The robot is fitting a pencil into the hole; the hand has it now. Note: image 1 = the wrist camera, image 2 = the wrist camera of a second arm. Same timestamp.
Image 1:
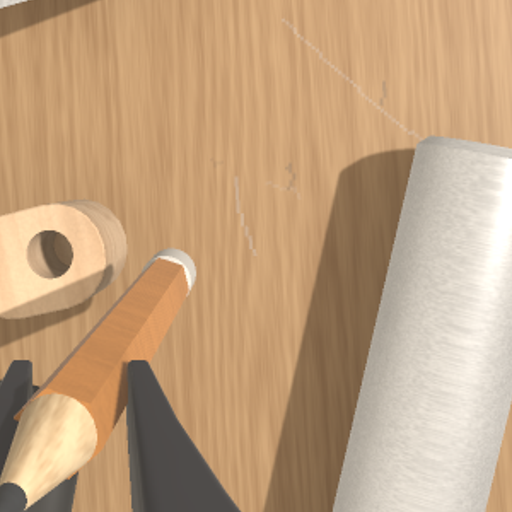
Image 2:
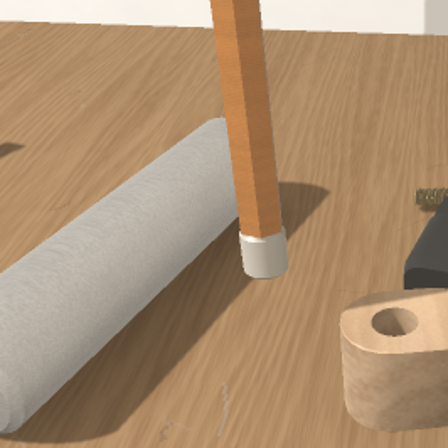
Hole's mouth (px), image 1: (49, 254)
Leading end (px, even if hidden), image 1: (172, 271)
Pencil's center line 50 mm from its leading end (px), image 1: (125, 338)
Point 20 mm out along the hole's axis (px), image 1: (20, 265)
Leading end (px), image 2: (266, 271)
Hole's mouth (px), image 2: (394, 321)
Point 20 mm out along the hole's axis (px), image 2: (393, 246)
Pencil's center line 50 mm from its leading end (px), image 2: (239, 40)
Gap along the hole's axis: 10.2 mm
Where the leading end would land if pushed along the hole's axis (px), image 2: (271, 308)
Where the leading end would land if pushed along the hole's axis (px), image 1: (179, 265)
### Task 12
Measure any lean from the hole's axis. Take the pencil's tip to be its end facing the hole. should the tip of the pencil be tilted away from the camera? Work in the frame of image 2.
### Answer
yes
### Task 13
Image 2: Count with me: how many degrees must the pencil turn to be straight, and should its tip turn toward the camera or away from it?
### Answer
4 degrees, away from the camera.
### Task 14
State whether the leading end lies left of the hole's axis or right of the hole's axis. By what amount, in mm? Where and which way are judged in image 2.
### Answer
Left, 27.3 mm
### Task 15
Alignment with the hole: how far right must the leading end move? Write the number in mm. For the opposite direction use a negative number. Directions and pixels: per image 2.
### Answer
27.3
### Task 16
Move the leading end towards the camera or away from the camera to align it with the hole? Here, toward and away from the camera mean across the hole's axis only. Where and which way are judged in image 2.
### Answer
Towards
